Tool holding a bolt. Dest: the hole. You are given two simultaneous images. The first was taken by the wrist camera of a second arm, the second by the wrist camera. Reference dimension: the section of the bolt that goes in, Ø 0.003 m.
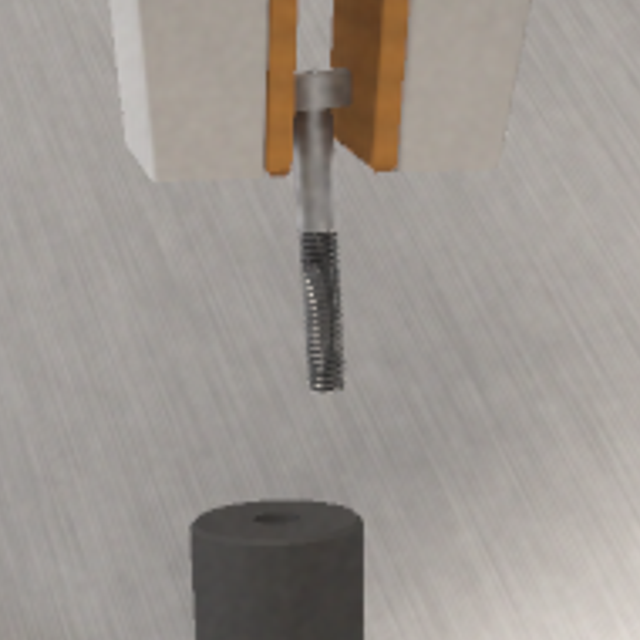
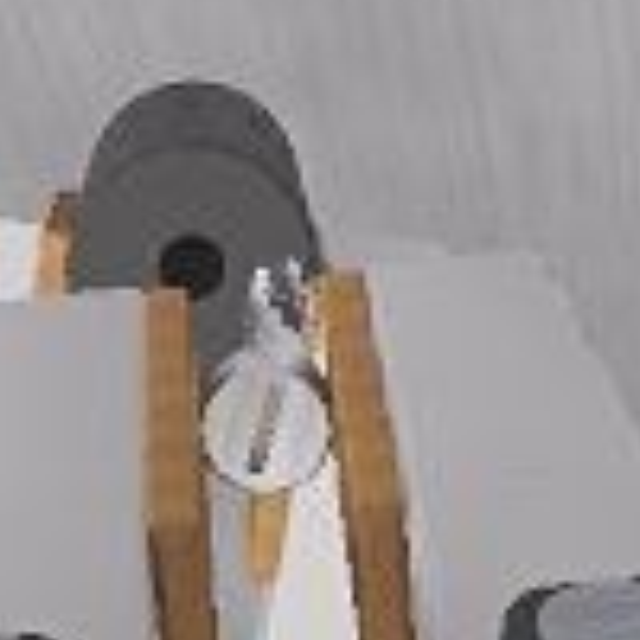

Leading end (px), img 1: [327, 389]
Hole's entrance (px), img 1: [276, 518]
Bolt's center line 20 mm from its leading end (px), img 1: [310, 97]
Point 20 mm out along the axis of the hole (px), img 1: [267, 241]
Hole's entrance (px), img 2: [191, 267]
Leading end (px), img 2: [279, 285]
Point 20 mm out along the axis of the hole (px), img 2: [189, 351]
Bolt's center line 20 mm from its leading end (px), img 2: [267, 416]
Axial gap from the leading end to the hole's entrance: 9.3 mm
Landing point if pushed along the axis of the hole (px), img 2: [274, 250]
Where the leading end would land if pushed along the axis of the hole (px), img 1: [329, 511]

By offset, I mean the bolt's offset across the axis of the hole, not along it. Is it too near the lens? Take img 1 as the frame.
No

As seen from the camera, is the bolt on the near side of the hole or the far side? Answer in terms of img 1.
far

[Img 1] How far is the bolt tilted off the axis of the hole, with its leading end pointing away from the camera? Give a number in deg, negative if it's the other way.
5.1

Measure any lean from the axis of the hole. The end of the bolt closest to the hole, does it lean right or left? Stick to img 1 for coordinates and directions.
It leans right.
